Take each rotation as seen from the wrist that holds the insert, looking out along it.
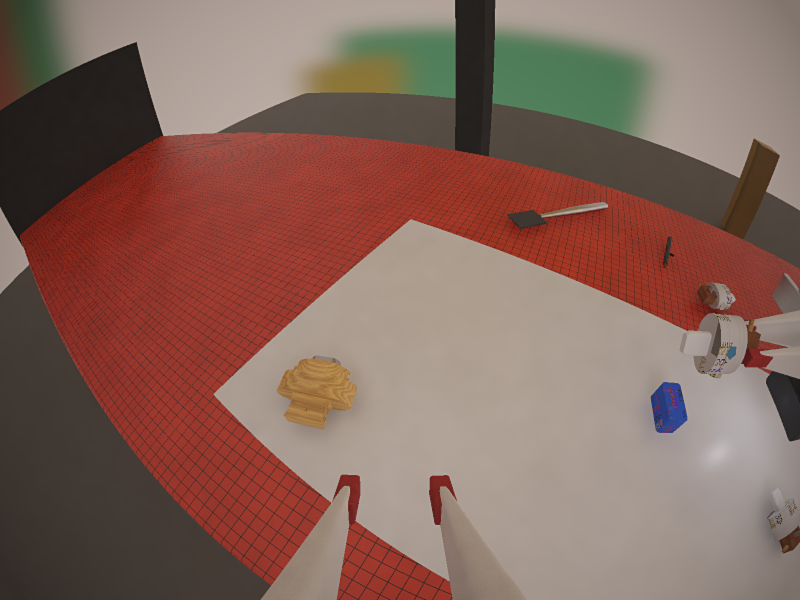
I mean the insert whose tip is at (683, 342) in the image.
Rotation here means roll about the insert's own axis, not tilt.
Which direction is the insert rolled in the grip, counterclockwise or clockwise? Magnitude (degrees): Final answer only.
Clockwise, 27°
